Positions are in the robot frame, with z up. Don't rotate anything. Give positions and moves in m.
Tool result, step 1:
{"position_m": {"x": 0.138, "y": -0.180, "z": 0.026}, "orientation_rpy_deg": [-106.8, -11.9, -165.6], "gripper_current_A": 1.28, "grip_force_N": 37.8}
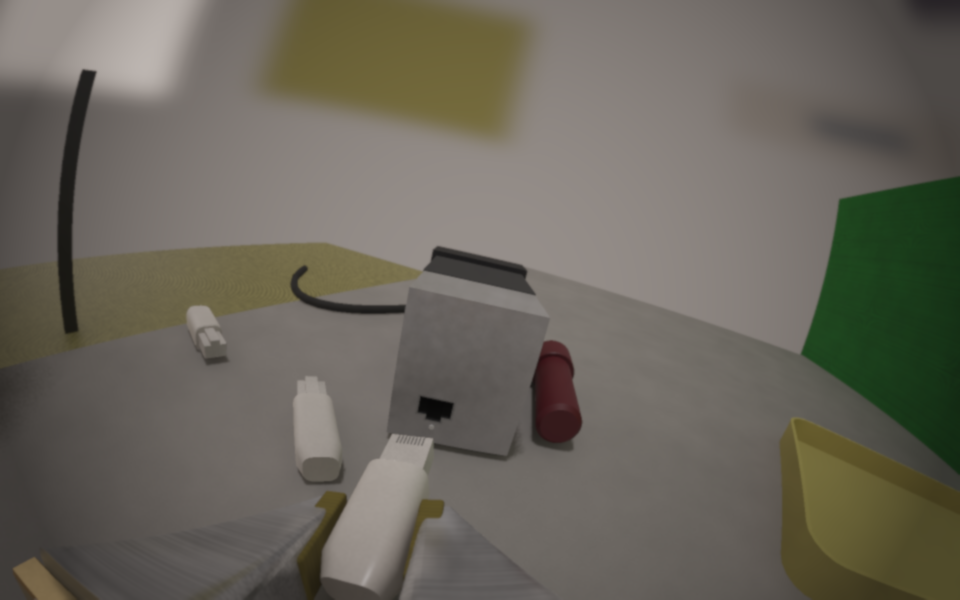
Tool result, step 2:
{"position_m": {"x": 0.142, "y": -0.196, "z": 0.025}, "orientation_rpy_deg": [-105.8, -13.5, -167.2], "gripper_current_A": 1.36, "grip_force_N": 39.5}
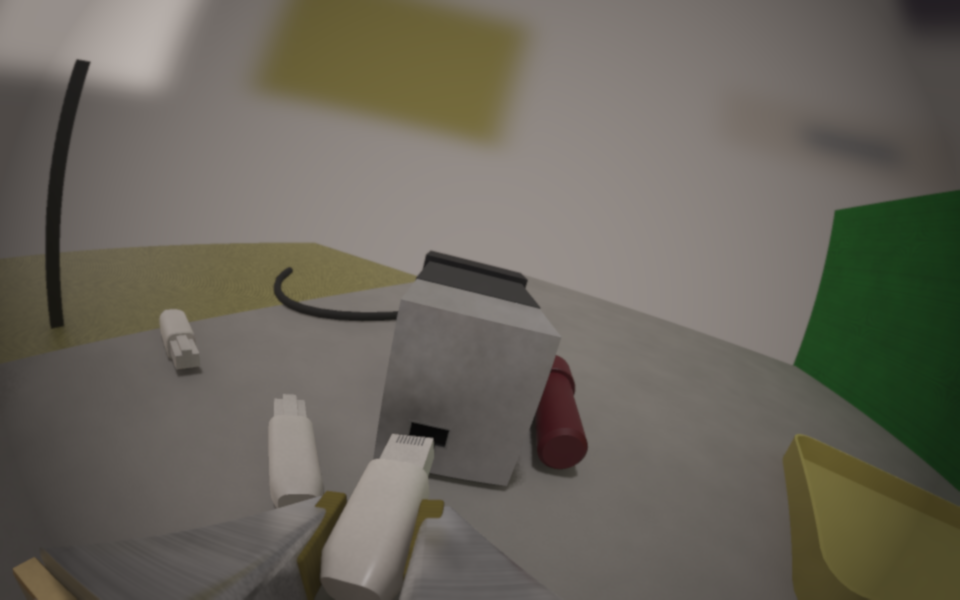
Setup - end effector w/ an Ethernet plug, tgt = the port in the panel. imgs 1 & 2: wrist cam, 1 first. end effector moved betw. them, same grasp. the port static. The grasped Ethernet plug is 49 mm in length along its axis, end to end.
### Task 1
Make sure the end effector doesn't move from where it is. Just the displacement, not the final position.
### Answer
{"x": 0.000, "y": 0.000, "z": 0.000}
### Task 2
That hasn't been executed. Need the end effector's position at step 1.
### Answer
{"x": 0.138, "y": -0.180, "z": 0.026}
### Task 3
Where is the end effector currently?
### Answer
{"x": 0.142, "y": -0.196, "z": 0.025}
